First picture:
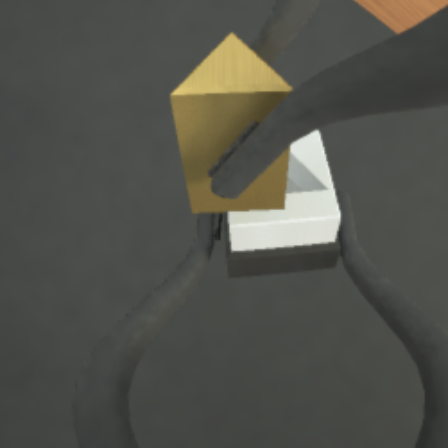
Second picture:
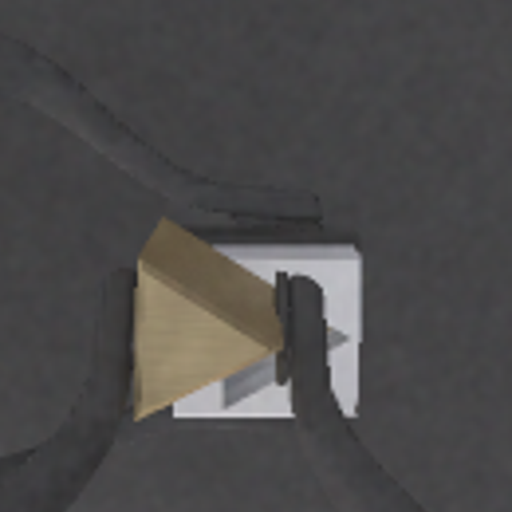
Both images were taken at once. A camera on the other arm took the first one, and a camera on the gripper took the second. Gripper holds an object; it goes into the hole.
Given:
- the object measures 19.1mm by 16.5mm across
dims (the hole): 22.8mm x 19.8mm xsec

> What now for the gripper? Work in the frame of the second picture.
Turn the object 3 deg anticlockwise, as seen from its back end. Shift the object 10 mm to the right and 10 mm toward the bottom of the picture. Then slide it straight in.
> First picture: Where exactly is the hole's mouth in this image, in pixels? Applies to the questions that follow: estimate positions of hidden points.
(277, 172)
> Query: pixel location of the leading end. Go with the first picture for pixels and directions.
(237, 192)
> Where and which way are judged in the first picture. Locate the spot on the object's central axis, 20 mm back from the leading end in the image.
(234, 127)
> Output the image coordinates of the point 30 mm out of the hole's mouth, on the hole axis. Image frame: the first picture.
(282, 72)
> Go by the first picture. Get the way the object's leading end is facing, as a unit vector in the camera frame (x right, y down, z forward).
[-0.02, 0.64, 0.77]
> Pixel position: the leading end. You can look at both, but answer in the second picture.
(200, 283)
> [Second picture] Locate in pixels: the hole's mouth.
(266, 339)
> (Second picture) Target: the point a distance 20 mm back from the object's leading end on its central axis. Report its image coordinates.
(191, 315)
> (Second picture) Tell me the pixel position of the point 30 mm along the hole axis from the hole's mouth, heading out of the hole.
(275, 401)
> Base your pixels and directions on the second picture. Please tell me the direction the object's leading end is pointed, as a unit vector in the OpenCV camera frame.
[0.05, -0.12, 0.99]
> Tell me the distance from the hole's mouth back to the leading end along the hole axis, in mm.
6
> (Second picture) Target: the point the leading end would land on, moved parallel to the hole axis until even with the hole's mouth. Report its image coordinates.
(201, 274)
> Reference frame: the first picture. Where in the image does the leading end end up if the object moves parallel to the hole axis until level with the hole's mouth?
(238, 208)
